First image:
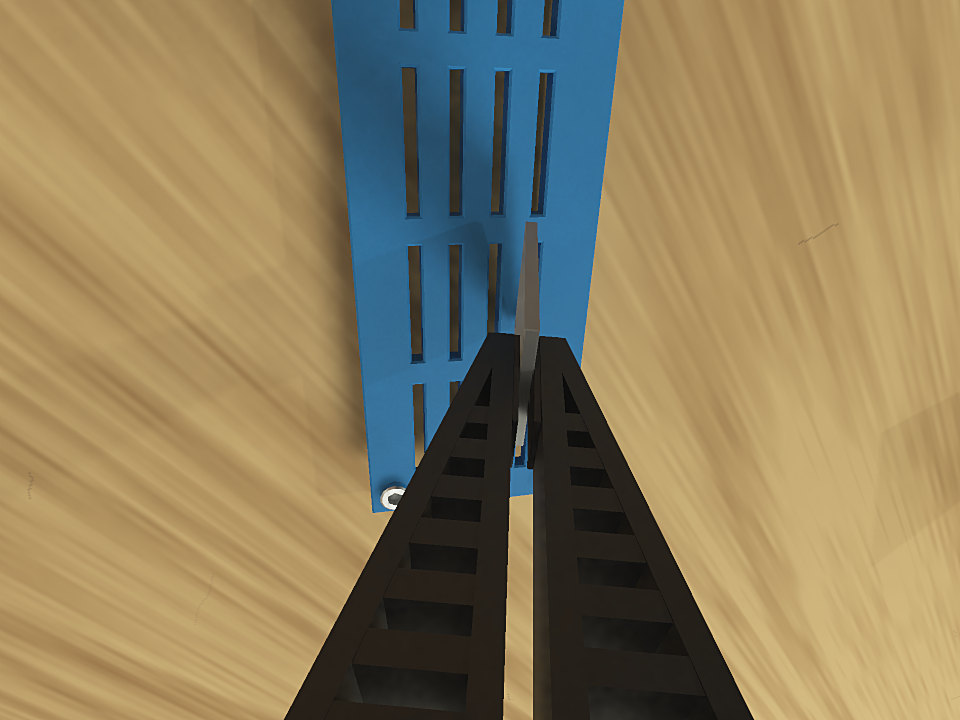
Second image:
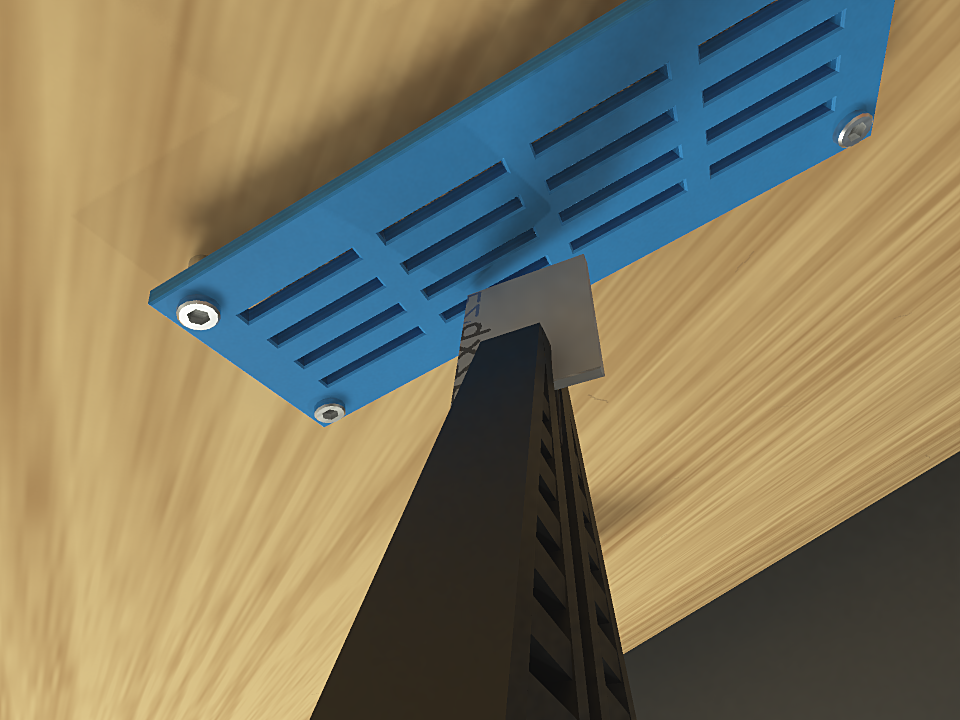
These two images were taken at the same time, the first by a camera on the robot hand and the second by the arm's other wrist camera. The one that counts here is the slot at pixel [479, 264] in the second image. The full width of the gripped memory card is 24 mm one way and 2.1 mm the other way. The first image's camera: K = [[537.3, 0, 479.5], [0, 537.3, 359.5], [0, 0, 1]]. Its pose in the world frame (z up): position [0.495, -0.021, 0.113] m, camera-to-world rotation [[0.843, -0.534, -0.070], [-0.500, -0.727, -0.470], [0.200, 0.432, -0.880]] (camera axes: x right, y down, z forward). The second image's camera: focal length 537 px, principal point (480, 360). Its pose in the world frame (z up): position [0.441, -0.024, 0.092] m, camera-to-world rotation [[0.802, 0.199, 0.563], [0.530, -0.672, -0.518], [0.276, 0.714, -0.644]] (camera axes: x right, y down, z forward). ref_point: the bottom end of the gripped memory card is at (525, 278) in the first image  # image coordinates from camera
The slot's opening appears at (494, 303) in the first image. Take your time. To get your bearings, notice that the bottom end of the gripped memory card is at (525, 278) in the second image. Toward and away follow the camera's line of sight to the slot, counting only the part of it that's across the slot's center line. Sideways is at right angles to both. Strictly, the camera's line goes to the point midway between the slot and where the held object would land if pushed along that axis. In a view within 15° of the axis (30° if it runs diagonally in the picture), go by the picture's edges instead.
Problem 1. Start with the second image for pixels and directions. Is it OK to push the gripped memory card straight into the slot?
No. Swing the gripped memory card's rear end 15° right and 15° to the far side, pivoting on its leading end. Shift the gripped memory card 6.7 mm left and 4.6 mm to the near side. Then slide it straight in.
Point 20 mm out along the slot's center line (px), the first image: (520, 342)
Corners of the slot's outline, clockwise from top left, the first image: (490, 244), (502, 244), (497, 356), (486, 357)
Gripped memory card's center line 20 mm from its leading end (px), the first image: (524, 343)
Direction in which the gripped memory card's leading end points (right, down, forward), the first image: [0.07, -0.65, 0.76]
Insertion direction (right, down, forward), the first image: [-0.20, -0.43, 0.88]
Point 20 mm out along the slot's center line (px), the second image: (512, 334)
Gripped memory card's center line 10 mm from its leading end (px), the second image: (525, 308)
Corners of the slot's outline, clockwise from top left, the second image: (422, 290), (533, 228), (537, 237), (428, 298)
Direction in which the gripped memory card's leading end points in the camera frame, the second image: [0.07, -0.65, 0.76]
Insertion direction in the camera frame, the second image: [-0.28, -0.71, 0.64]
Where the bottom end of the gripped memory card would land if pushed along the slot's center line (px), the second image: (517, 264)
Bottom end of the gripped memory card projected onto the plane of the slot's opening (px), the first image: (518, 271)

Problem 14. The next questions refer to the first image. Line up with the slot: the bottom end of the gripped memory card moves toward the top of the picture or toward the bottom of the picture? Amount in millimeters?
6.4 mm down
